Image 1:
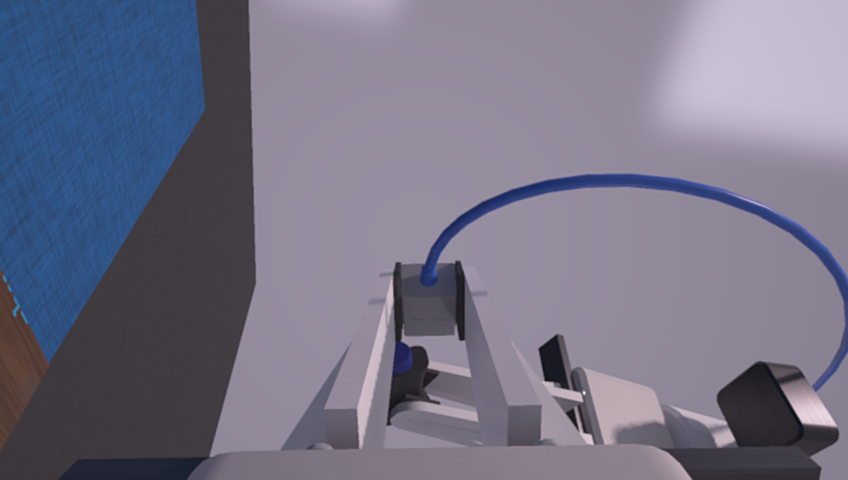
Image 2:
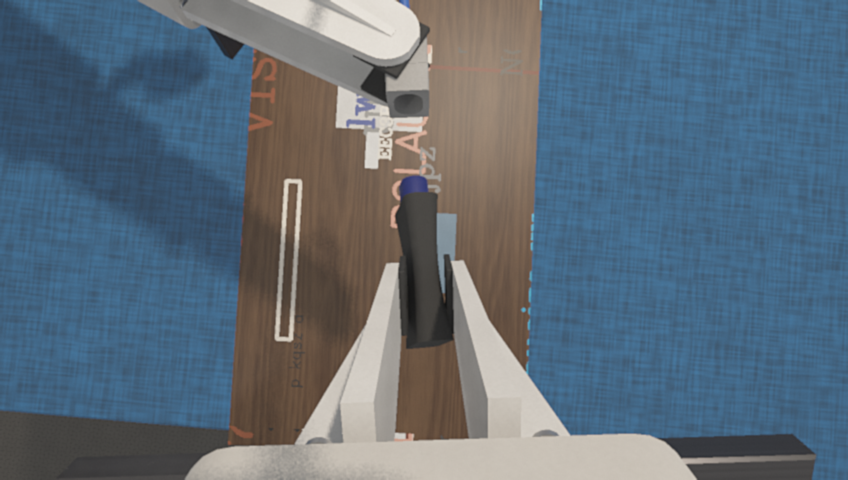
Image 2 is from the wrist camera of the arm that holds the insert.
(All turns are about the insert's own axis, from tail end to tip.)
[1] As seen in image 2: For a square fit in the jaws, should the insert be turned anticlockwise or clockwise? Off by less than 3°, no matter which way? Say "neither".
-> anticlockwise

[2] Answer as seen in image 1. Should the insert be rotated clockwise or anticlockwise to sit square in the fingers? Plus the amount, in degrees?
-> clockwise, 13°

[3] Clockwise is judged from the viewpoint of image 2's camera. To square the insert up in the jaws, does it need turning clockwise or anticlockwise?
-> anticlockwise
